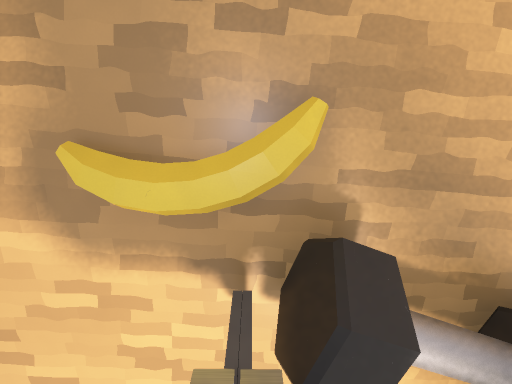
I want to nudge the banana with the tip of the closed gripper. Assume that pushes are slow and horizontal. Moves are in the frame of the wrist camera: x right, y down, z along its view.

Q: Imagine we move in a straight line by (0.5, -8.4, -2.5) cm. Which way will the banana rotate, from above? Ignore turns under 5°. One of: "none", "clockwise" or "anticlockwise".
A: anticlockwise
